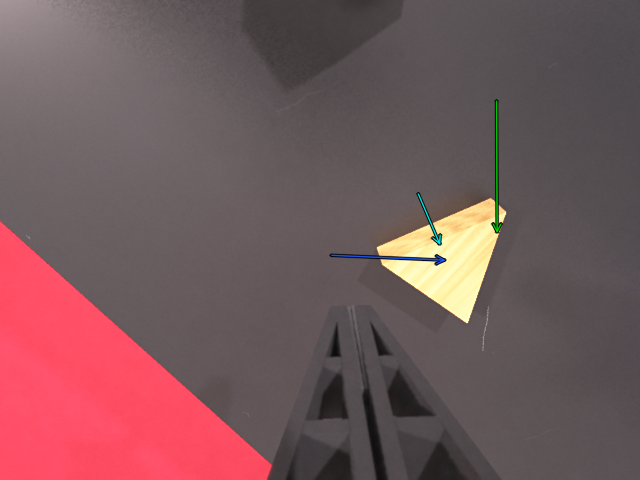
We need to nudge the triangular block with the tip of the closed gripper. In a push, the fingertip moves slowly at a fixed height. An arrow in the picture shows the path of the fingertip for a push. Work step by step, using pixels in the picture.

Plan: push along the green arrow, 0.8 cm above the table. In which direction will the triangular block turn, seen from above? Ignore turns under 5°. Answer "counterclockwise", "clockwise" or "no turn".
Center of mass: (446, 259)
Path: (496, 100) to (497, 231)
Looking along the push, its line passes 2.4 cm left of the center of mass.
Pushing on the left turns it clockwise.
Answer: clockwise
